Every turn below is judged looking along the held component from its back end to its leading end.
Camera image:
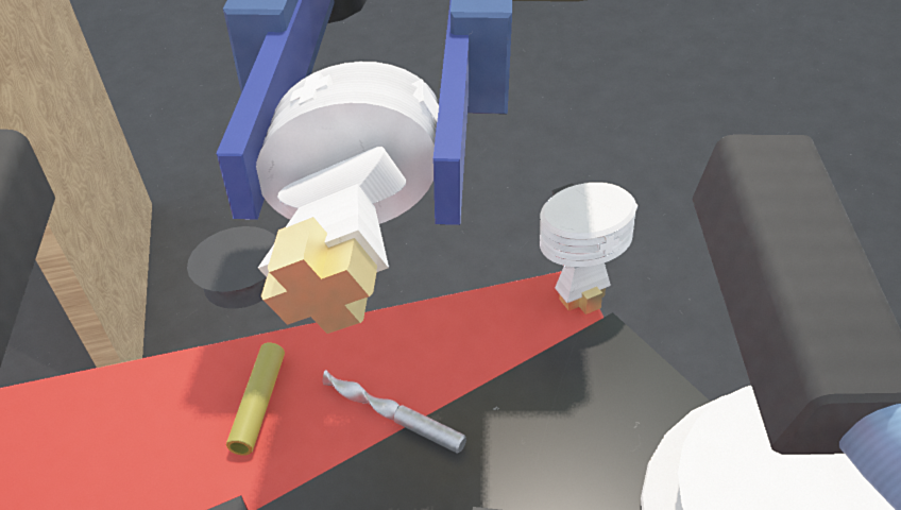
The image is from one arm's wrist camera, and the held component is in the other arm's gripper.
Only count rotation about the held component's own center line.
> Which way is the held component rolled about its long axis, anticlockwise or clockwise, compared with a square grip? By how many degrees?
28 degrees clockwise

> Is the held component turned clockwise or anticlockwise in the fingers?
clockwise
